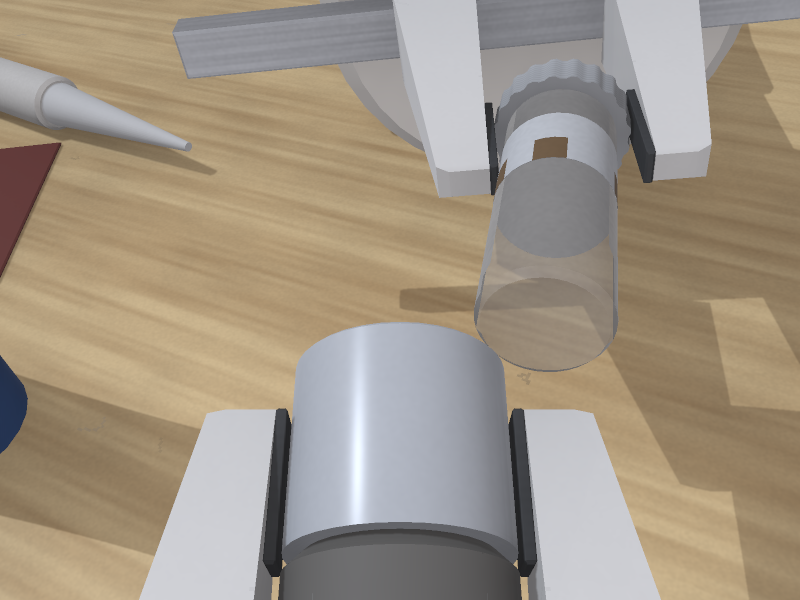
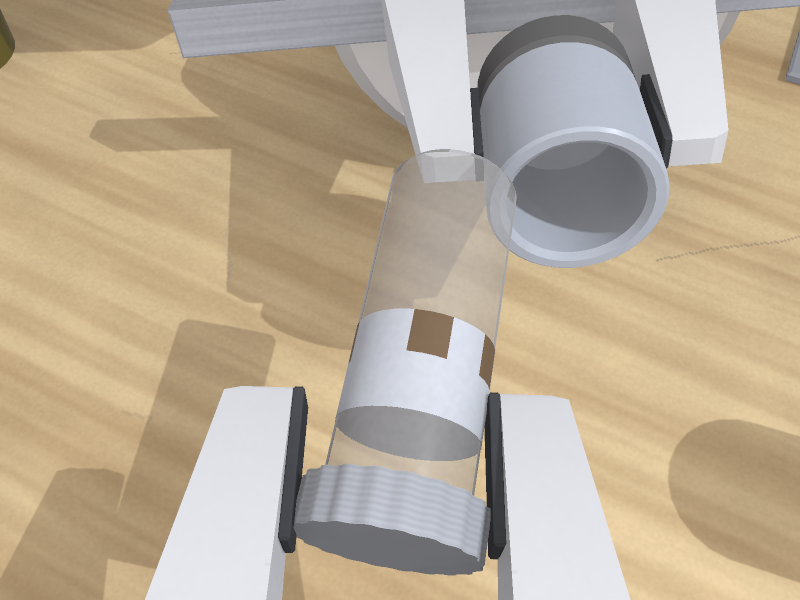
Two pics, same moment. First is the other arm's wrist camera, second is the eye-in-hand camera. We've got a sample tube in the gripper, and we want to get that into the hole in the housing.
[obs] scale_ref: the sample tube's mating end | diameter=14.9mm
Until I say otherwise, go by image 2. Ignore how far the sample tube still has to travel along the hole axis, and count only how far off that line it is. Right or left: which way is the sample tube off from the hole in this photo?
It's off to the left.
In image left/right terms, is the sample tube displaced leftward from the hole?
Yes
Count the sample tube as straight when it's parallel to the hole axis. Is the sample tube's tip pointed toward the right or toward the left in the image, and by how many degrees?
Toward the right, 12°
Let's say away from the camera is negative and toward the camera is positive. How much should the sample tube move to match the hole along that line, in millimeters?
-7.4 mm
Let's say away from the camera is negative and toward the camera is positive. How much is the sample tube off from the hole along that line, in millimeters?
+7.4 mm
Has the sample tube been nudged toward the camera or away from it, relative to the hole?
Toward it
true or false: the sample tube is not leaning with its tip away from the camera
true
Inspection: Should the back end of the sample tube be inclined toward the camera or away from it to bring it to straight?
The back end should be inclined 14° toward the camera.
